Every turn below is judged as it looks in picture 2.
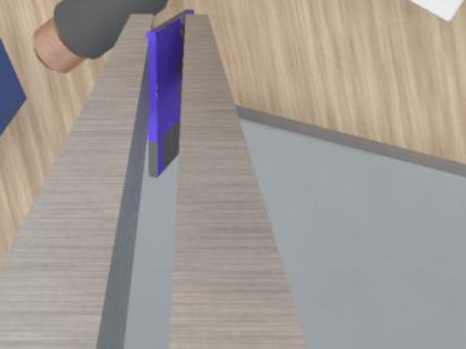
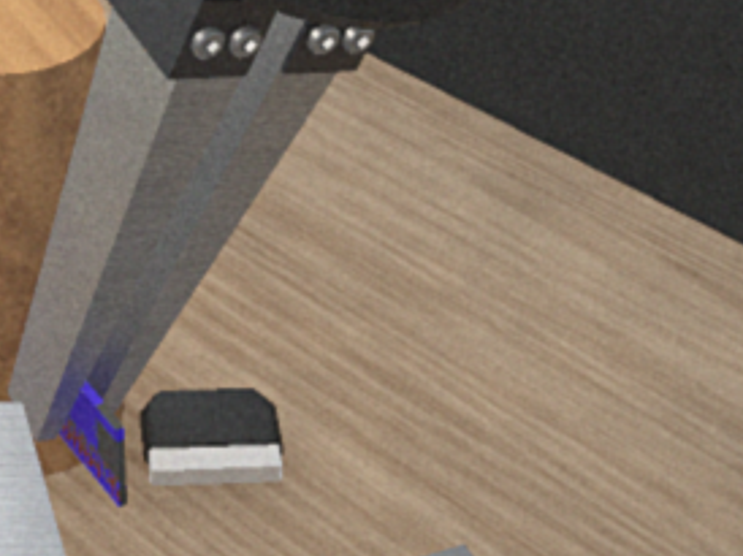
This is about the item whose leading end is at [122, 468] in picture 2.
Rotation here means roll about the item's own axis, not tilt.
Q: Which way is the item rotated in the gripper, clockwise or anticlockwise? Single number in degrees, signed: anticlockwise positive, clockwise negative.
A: 18.8
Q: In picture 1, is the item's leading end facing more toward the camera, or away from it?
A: away
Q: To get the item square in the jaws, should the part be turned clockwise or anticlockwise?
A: clockwise
